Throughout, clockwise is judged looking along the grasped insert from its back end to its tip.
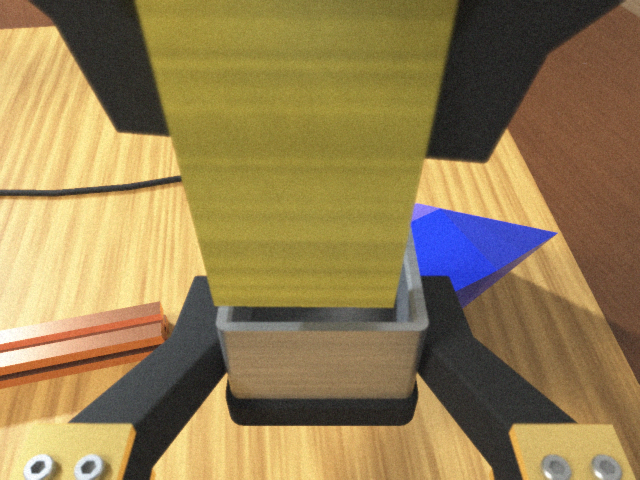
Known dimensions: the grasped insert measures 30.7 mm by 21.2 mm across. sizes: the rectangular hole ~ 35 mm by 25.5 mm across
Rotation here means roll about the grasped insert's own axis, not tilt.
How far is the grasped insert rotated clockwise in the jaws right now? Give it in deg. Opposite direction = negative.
-6.2
